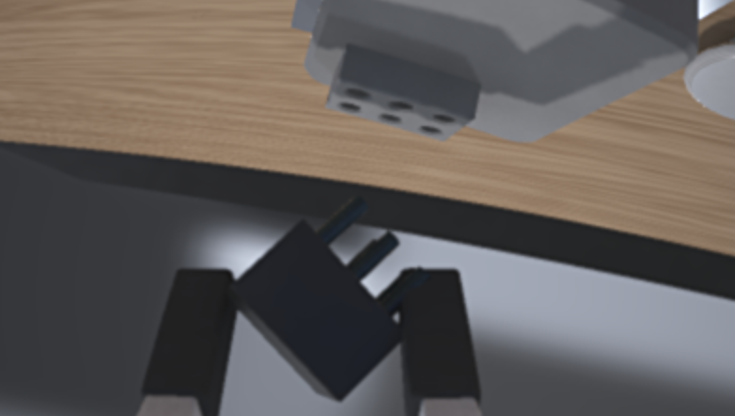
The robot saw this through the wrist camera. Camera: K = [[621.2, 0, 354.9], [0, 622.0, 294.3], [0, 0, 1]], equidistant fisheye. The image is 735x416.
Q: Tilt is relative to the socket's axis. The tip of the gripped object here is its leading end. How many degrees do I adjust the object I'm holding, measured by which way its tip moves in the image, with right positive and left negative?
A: -31.7°

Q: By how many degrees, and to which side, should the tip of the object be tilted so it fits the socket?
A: 31.7° to the left

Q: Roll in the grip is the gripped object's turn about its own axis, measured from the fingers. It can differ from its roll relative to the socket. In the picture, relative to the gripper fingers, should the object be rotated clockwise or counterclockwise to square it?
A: It should be rotated counterclockwise.

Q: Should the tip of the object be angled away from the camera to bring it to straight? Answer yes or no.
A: no

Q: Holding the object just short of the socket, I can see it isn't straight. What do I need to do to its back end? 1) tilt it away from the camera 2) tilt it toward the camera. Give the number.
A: 1

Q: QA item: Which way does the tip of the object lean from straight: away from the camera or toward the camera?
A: The tip leans 14.7° away from the camera.

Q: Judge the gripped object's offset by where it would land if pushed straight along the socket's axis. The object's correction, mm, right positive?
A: -3 mm

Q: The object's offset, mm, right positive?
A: 3 mm
